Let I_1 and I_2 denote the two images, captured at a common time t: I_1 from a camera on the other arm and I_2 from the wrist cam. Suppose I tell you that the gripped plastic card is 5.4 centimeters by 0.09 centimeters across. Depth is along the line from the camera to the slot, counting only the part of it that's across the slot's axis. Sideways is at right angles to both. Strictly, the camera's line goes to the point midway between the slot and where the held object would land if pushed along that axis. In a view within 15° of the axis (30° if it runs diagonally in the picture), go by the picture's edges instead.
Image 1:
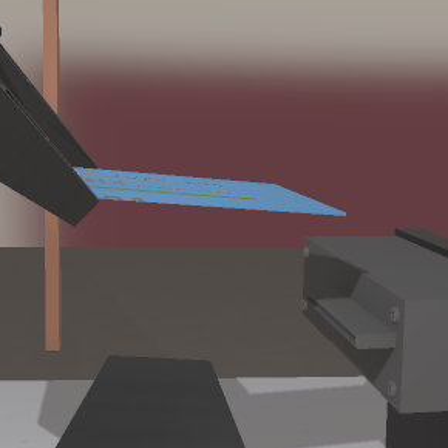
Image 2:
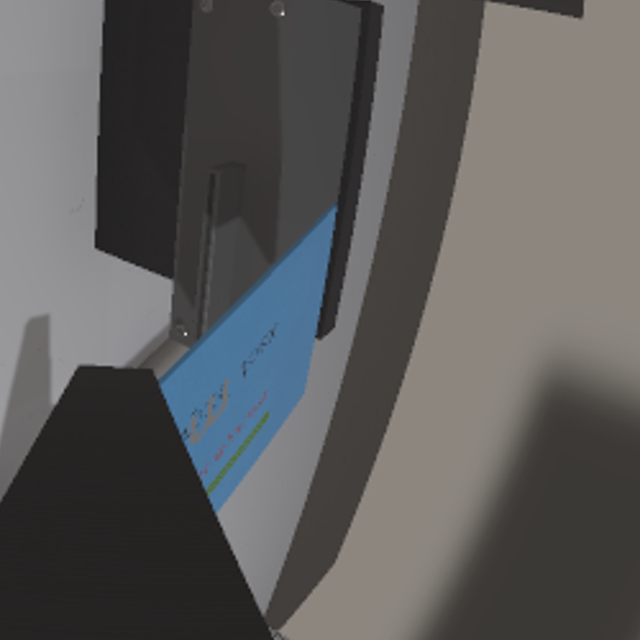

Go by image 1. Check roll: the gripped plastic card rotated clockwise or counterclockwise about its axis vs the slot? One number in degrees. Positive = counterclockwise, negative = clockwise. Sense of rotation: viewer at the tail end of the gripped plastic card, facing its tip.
-3

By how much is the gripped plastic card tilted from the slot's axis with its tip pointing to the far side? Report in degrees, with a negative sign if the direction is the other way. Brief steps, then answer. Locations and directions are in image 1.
If it were straight, the gripped plastic card would be seen about 75° from end-on
It's seen about 64° from end-on
Its tail end leans 75 - 64 = 11° to the near side, so its tip points to the far side
Final answer: +11

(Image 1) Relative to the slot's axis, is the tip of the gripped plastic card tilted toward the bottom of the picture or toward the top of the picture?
down

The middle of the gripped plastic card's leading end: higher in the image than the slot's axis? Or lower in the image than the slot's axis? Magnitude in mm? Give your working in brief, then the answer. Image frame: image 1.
Tip at [307, 198], slot at [328, 315]
Gap along the axis ≈ 6.9 mm
Pushed straight in, it lands at [327, 198]
Its miss has a component of 117.3 px toward the top of the picture
Scale that way ≈ 3.07 px/mm
Offset = 117.3 / 3.07 = 38.2 mm
Final answer: 38.2 mm higher
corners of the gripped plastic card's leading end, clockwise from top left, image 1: [276, 184], [344, 212], [344, 215], [276, 187]
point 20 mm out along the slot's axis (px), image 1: [268, 317]
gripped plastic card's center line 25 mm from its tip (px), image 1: [235, 192]
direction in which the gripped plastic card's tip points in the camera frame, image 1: [0.93, 0.07, 0.37]
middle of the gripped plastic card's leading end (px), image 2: [318, 309]
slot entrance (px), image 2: [203, 271]
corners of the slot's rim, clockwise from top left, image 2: [209, 175], [215, 176], [198, 356], [193, 354]
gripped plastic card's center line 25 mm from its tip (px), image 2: [269, 373]
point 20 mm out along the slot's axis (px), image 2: [155, 292]
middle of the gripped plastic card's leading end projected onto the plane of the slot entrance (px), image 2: [331, 300]
